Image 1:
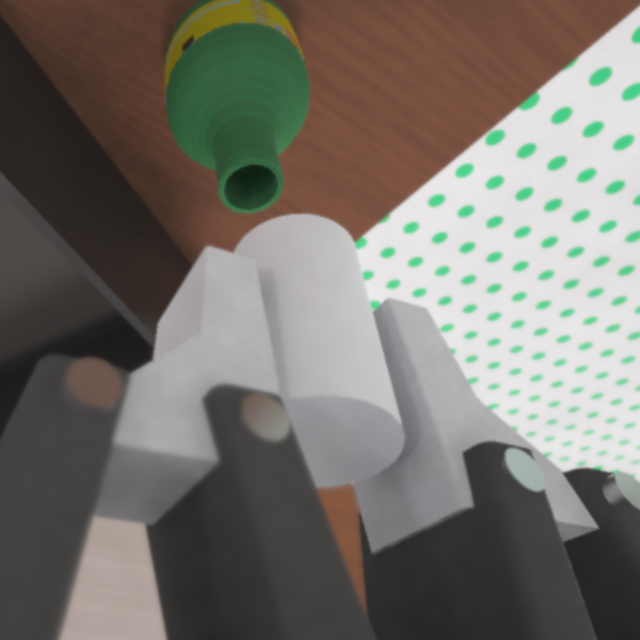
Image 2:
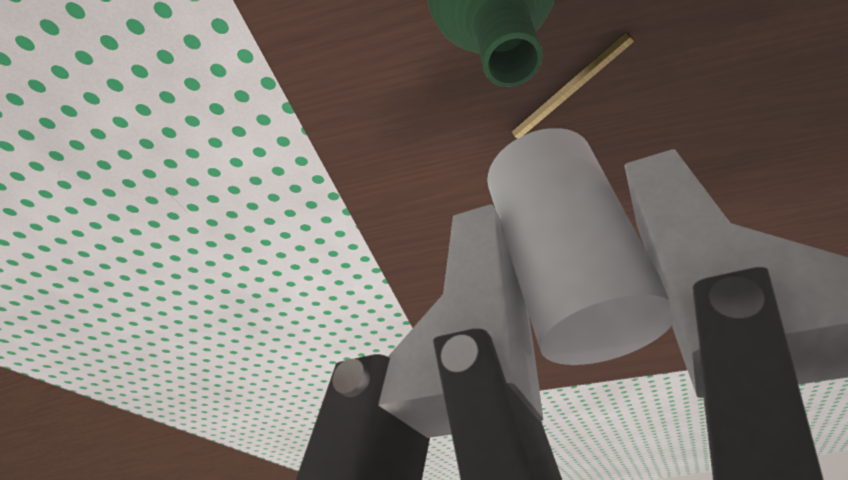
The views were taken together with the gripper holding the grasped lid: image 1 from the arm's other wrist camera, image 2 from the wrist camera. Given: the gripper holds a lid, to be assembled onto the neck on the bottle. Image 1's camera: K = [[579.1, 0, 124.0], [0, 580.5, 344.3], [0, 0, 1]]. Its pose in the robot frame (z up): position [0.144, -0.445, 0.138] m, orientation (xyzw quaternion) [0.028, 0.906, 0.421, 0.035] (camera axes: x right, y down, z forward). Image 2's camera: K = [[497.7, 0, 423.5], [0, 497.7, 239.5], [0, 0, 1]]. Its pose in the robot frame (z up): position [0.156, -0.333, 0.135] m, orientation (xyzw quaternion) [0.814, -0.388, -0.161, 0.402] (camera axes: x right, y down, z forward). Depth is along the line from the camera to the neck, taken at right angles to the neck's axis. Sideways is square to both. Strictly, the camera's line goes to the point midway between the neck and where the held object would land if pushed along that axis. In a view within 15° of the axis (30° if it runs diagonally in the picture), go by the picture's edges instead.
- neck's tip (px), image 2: (513, 61)
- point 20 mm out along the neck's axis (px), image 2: (532, 129)
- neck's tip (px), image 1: (250, 187)
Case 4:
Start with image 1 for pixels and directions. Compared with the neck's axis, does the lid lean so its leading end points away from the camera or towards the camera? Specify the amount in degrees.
away, 4°
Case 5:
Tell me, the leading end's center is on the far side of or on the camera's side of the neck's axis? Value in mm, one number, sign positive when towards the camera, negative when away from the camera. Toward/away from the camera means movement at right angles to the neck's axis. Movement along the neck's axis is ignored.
+3.0
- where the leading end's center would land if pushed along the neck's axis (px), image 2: (514, 84)
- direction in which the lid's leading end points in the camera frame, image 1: [0.11, -0.72, 0.68]
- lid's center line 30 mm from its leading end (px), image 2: (604, 327)
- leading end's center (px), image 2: (538, 169)
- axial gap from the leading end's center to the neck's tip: 24.5 mm
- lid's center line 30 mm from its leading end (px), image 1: (315, 439)
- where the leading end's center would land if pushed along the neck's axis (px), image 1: (271, 167)
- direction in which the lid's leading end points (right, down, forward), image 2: [-0.14, -0.76, 0.63]
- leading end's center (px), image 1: (292, 264)
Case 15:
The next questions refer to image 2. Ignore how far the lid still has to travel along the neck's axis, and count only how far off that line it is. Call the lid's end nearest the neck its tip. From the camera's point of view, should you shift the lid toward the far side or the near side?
The near side
